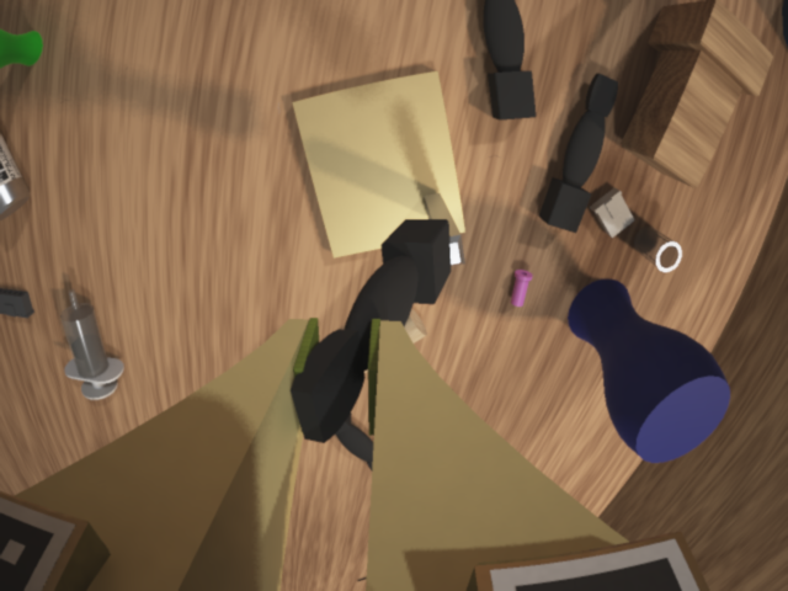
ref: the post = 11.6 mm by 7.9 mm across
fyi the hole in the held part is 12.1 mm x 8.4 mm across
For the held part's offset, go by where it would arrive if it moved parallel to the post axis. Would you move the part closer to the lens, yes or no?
No
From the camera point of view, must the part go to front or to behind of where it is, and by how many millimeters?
To behind, 10.7 mm
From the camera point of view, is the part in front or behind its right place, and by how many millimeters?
In front, 10.7 mm
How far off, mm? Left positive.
7.2 mm
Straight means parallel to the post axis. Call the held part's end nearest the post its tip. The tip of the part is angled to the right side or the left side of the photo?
It is angled to the right side.
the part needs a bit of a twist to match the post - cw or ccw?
ccw
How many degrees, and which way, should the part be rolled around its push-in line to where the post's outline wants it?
6° counterclockwise.
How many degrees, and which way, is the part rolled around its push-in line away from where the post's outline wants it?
6° clockwise.
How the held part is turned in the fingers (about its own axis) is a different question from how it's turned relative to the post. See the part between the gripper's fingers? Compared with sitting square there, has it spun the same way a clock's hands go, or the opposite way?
It has spun the opposite way to a clock's hands, by 7°.
